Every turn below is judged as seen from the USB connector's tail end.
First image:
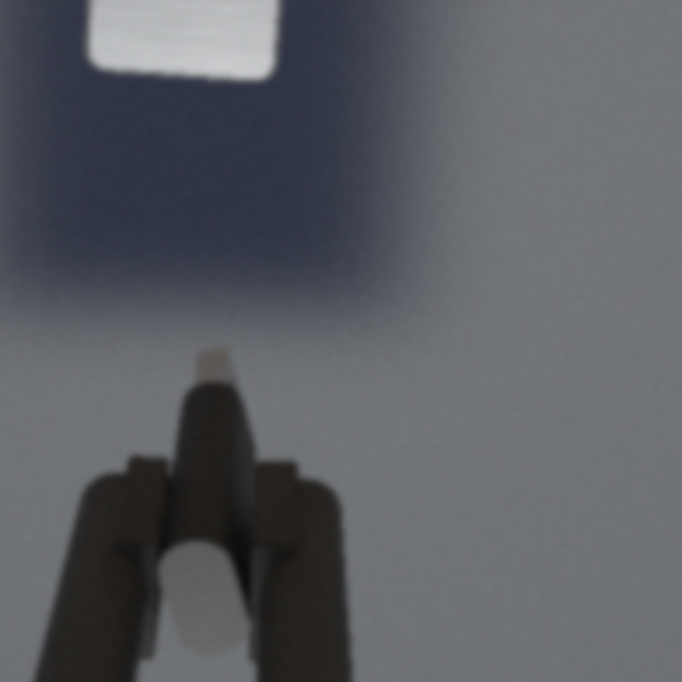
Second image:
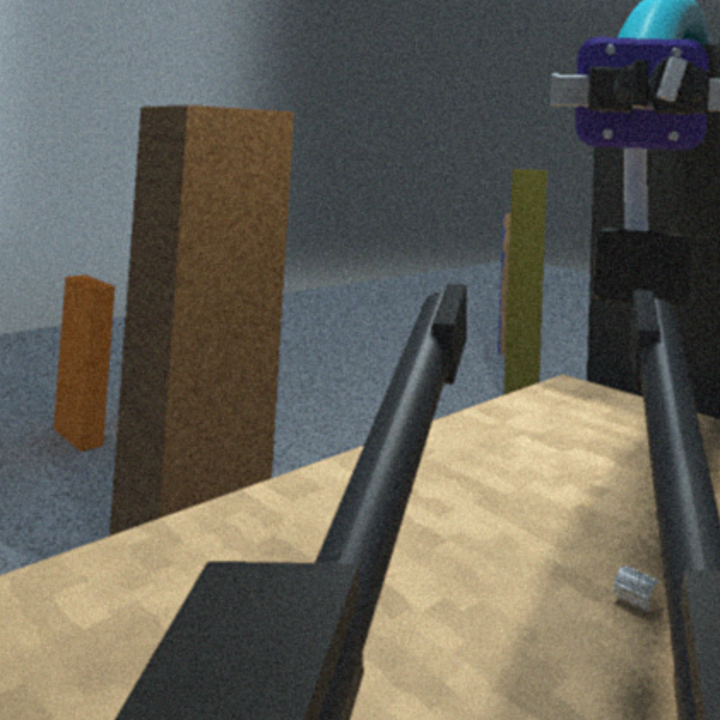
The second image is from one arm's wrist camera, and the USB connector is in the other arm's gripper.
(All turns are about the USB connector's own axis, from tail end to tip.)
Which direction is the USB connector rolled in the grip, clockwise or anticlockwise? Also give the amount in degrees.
16° anticlockwise
